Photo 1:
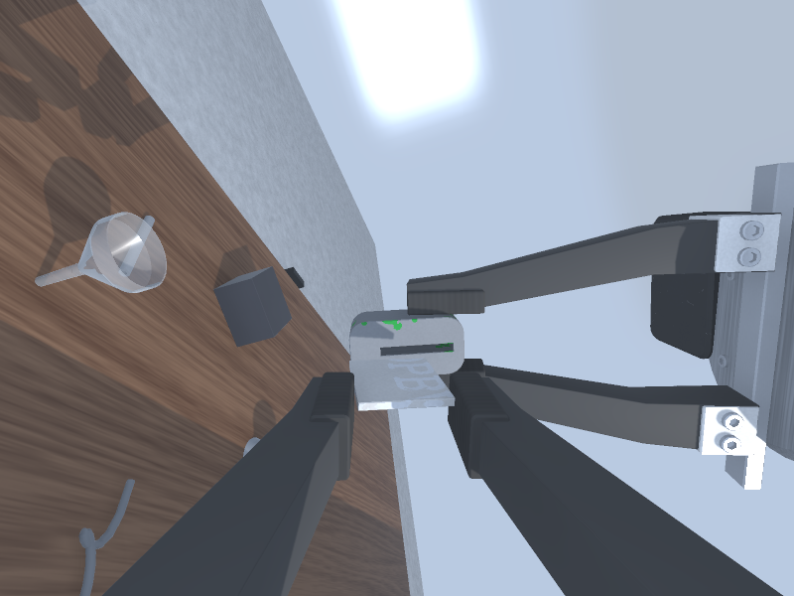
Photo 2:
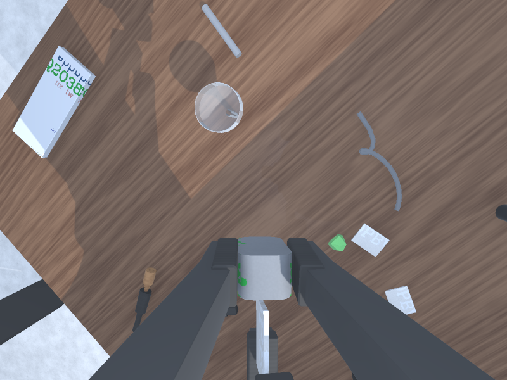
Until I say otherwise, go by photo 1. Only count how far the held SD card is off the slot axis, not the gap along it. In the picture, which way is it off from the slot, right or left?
left
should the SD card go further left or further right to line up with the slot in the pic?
further right
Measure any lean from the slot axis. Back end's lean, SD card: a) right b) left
a
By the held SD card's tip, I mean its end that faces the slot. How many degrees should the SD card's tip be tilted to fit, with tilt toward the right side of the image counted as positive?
6.4°
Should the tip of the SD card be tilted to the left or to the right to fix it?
The tip should be tilted to the right.
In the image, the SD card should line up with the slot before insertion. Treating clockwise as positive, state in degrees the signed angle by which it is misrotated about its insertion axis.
+4.2°
